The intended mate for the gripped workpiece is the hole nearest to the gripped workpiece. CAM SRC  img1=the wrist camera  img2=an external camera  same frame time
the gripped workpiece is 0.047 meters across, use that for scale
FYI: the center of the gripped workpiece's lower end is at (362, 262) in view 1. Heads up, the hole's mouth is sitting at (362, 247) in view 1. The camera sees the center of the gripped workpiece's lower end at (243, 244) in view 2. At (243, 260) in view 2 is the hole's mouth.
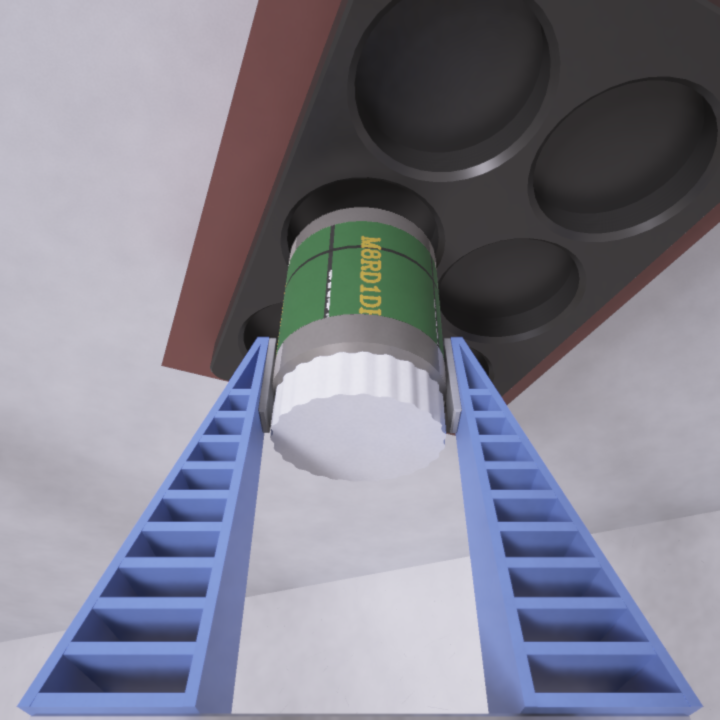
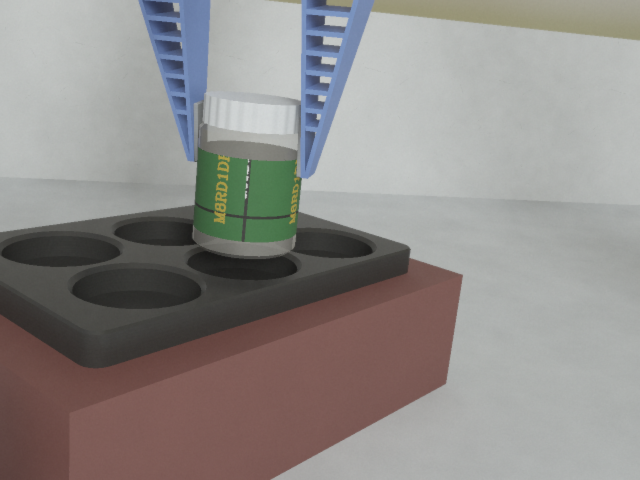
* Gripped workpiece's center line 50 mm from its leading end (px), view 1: (359, 388)
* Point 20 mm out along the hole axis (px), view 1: (362, 290)
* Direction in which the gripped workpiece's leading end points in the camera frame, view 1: [0.02, -0.79, 0.61]
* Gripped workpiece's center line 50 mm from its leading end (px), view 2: (252, 136)
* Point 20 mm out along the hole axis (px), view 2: (246, 218)
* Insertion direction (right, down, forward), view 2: [-0.09, 0.96, 0.27]
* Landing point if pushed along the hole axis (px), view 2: (242, 260)
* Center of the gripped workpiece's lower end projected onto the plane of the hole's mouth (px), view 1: (362, 246)
